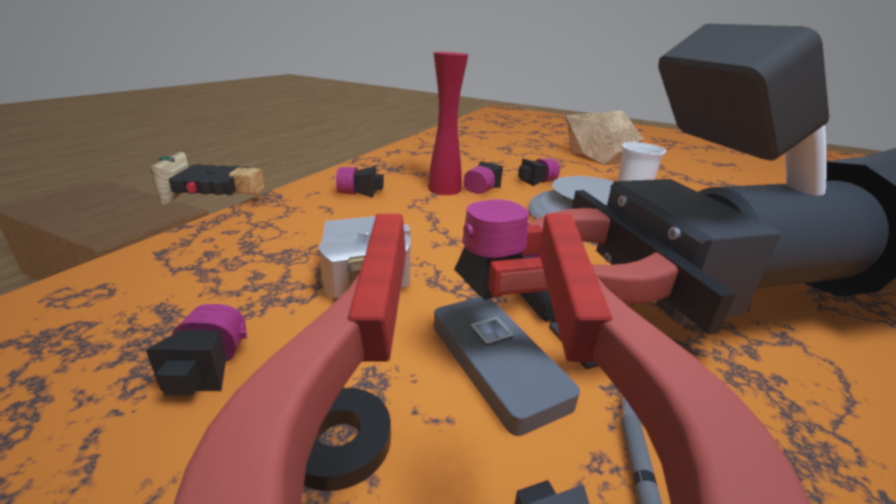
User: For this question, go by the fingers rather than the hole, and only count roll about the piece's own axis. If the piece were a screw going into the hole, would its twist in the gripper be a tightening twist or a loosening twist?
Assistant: It would be a loosening twist of 12 degrees.
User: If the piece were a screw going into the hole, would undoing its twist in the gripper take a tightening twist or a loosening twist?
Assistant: It would take a tightening twist of 12 degrees.
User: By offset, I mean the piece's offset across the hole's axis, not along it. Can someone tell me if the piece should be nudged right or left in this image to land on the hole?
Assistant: It should be nudged right.
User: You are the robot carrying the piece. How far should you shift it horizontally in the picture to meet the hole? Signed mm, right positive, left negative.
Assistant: +3.3 mm
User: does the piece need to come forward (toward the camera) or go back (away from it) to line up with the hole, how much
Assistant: back, 5.1 mm
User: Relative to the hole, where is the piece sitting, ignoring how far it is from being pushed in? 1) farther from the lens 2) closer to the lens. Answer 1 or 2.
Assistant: 2
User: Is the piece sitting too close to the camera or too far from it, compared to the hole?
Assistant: Too close
